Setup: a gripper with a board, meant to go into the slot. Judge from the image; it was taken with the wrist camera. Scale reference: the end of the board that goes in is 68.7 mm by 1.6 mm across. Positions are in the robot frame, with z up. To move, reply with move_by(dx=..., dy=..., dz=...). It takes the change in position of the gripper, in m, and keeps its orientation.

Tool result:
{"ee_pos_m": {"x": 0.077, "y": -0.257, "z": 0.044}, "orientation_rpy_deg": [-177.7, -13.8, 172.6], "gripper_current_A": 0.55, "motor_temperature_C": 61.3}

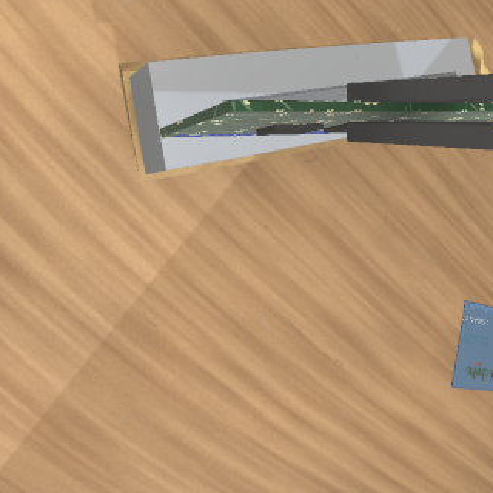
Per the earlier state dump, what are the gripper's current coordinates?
{"x": 0.077, "y": -0.257, "z": 0.044}
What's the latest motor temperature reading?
61.3 C
